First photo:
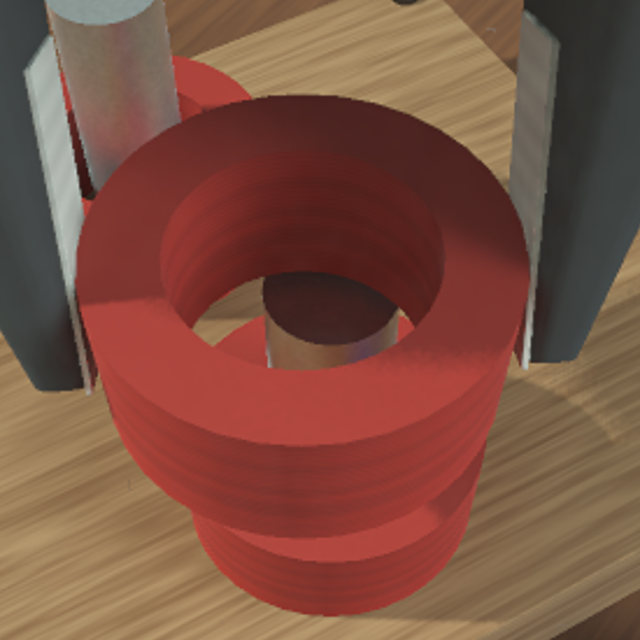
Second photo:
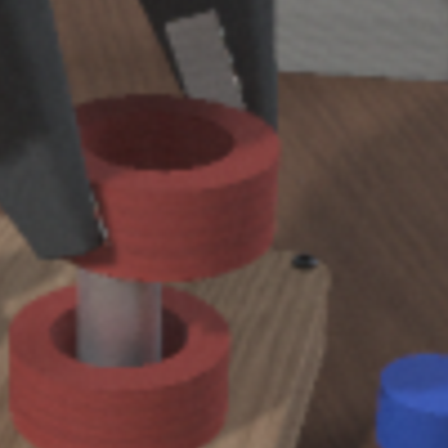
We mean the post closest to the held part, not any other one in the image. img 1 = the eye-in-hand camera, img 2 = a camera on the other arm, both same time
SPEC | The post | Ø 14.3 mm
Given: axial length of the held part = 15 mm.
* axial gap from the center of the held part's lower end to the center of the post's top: 1.0 mm
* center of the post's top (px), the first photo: [331, 289]
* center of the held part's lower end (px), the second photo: [155, 227]
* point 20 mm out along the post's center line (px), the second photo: [121, 95]
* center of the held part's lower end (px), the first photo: [303, 367]
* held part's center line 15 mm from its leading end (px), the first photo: [302, 257]
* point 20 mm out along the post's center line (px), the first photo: [332, 127]
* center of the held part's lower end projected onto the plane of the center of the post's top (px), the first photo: [303, 373]
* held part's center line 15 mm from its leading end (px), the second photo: [158, 141]
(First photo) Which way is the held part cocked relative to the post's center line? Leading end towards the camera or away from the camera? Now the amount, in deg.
0°
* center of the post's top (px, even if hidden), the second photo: [120, 207]
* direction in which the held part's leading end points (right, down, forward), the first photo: [0.00, 0.42, 0.91]
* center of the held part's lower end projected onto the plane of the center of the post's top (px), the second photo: [155, 233]
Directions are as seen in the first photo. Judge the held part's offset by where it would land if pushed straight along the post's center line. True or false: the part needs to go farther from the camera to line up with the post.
True
